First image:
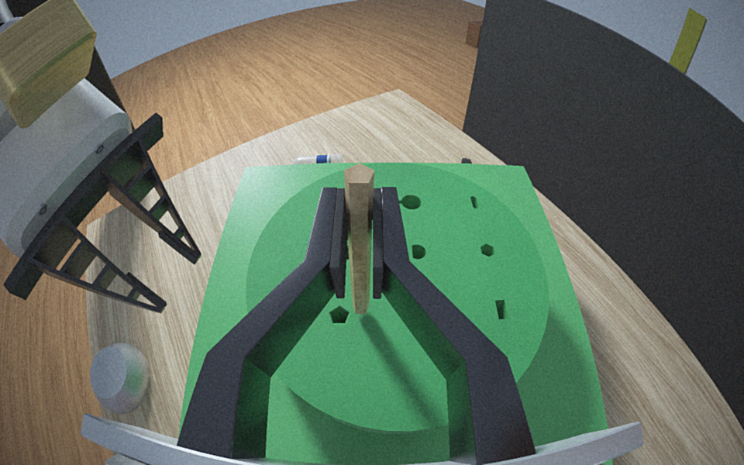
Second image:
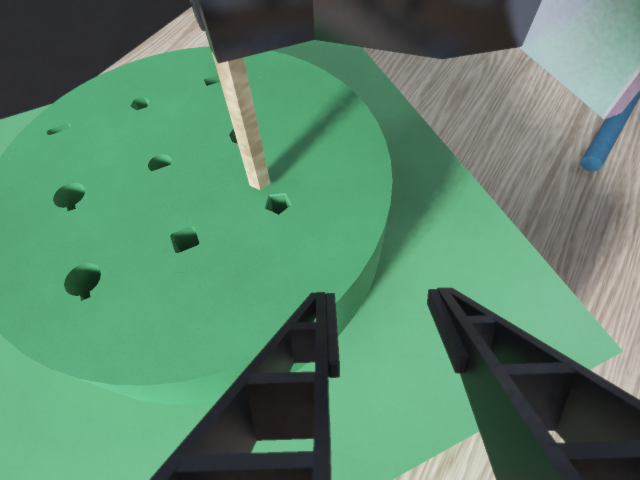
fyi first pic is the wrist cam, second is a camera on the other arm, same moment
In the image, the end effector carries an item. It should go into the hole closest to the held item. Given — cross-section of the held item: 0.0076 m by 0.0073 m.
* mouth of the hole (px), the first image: (339, 315)
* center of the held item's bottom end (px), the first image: (360, 307)
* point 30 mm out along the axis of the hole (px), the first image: (332, 285)
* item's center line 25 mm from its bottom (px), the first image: (360, 282)
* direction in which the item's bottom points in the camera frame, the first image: [-0.02, 0.60, 0.80]
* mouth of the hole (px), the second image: (277, 203)
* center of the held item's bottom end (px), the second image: (260, 181)
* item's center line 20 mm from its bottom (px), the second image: (250, 141)
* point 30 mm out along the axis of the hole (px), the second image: (264, 144)
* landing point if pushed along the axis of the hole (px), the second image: (261, 186)
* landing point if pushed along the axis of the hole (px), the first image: (361, 310)
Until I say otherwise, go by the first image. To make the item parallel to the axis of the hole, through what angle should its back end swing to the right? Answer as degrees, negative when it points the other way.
-1.1
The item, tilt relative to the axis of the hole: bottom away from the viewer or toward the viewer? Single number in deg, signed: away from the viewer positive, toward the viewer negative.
1.2
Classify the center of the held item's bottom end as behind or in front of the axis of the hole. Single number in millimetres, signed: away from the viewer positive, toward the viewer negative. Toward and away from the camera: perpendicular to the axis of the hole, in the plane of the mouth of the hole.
1
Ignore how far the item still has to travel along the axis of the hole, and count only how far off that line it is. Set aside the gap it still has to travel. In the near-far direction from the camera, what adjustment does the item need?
Move it nearer the camera.
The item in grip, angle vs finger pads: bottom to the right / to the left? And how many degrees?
1.3° left
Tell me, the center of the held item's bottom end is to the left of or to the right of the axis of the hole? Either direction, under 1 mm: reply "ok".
right
